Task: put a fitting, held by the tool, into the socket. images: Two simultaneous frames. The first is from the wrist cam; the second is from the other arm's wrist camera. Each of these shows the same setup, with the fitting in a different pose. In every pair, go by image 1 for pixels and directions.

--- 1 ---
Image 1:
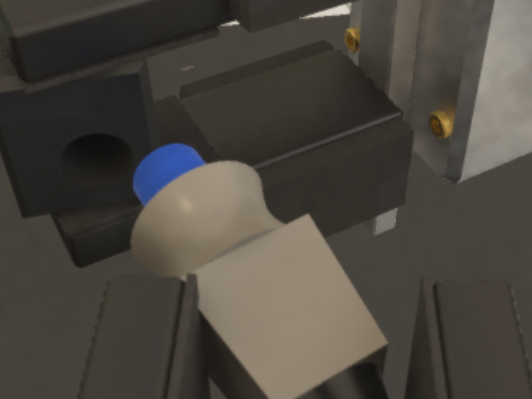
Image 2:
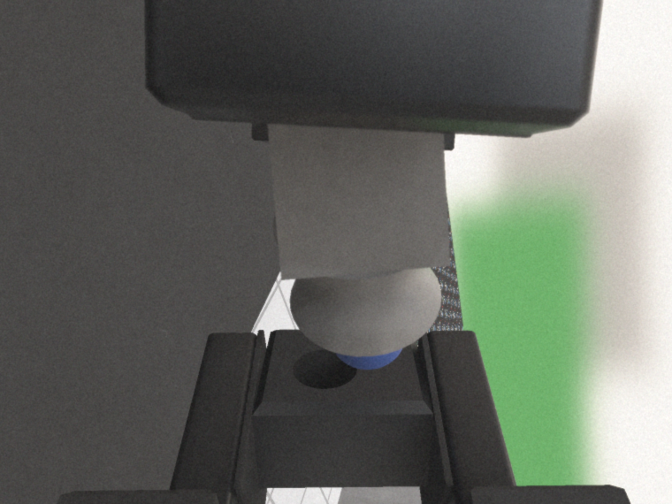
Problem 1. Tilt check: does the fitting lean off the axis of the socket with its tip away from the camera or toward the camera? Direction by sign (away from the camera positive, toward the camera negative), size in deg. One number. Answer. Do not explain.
-4

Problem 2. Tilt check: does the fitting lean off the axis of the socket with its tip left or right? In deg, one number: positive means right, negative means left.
-19

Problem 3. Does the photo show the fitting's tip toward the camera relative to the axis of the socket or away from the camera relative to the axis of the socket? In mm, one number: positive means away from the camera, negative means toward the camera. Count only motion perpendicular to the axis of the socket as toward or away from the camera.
-6.5

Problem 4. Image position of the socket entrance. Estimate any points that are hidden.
(97, 160)

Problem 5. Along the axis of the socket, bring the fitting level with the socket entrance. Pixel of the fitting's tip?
(154, 118)

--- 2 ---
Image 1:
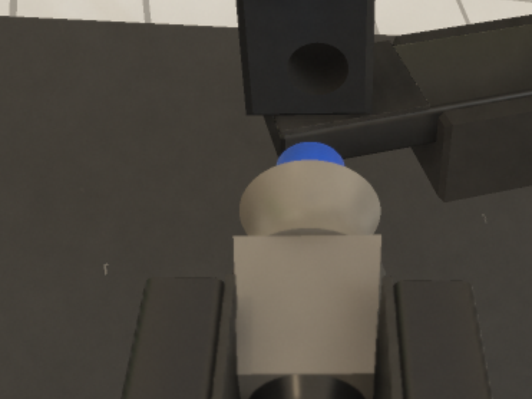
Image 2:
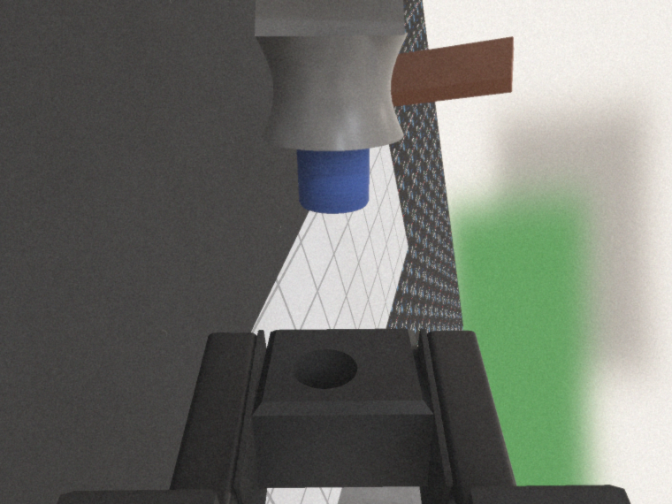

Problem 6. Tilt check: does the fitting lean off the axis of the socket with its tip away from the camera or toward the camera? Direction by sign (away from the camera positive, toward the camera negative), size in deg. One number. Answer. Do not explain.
0

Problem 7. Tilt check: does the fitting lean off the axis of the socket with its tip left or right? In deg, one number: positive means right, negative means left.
0

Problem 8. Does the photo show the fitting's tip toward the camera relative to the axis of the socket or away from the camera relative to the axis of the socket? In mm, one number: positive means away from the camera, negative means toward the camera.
-1.8

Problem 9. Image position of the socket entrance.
(317, 69)

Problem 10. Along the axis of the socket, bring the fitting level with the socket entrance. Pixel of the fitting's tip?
(311, 60)

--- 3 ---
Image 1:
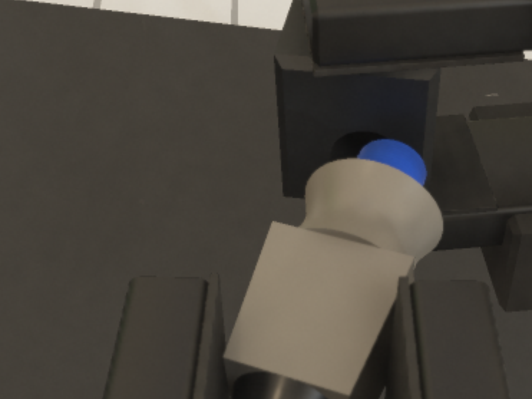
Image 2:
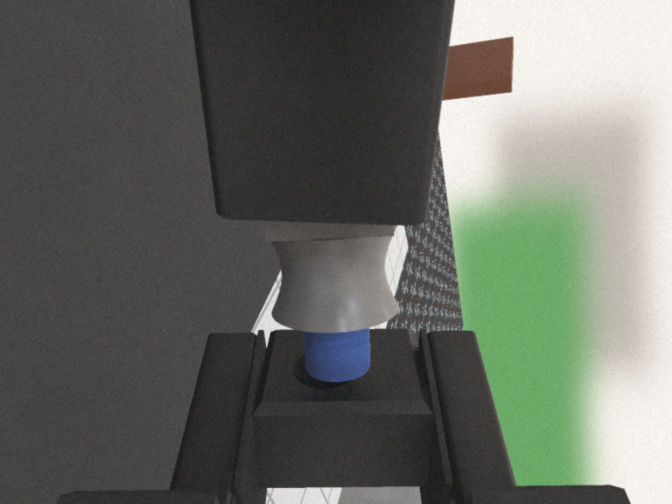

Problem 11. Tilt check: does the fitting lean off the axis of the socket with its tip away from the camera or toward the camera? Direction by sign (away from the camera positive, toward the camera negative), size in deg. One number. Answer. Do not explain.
-3

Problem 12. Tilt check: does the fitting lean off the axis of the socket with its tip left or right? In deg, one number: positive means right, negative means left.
+10

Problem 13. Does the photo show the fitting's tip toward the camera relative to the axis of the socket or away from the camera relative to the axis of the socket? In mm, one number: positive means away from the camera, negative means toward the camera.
-2.5

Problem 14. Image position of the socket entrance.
(366, 159)

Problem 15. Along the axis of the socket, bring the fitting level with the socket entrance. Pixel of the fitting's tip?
(394, 150)
